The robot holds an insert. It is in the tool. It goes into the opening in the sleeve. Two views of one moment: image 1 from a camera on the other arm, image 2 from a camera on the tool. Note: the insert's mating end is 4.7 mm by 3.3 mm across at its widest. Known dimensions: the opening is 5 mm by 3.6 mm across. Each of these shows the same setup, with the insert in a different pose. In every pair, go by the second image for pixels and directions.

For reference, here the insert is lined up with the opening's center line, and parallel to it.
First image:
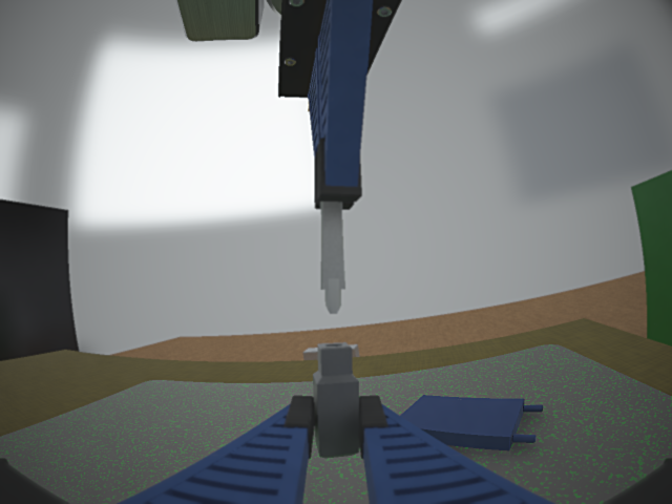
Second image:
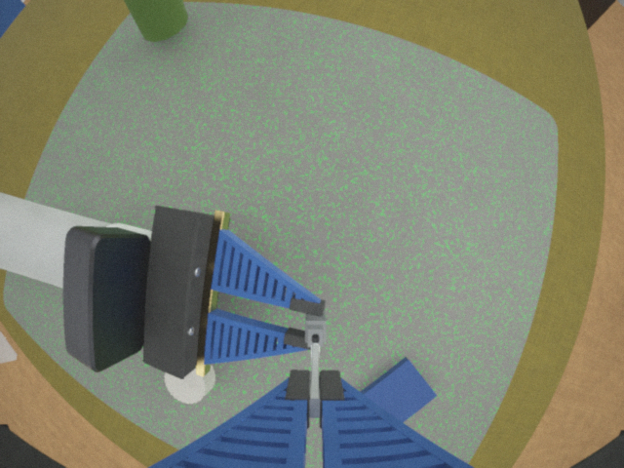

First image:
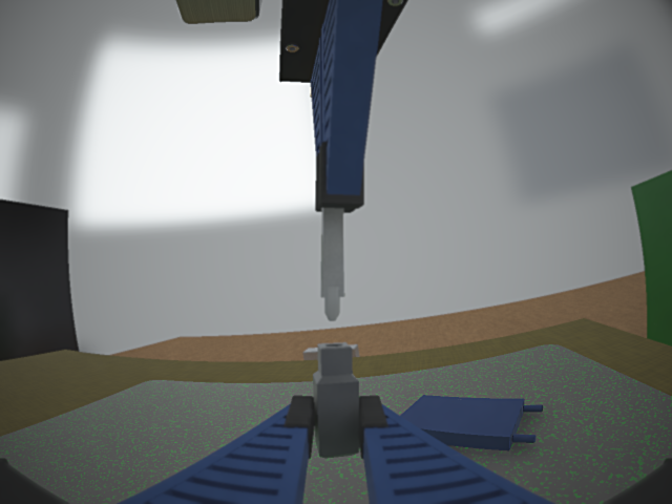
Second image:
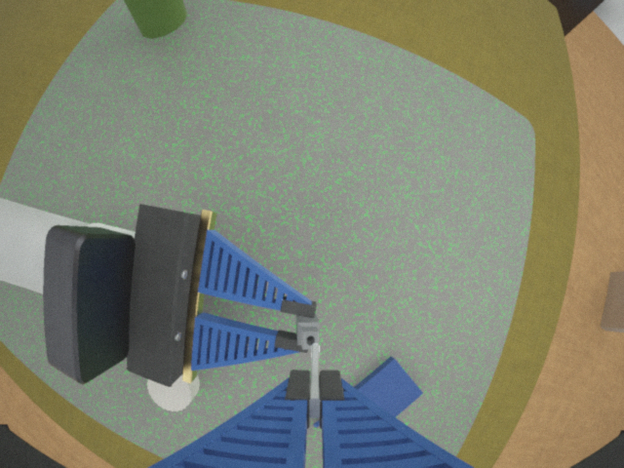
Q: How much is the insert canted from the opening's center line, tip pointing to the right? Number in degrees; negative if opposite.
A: 6
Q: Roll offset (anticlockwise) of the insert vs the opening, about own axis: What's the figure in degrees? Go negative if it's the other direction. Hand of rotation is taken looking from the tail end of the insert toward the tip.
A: 0
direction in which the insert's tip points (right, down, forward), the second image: [0.01, 0.01, 1.00]
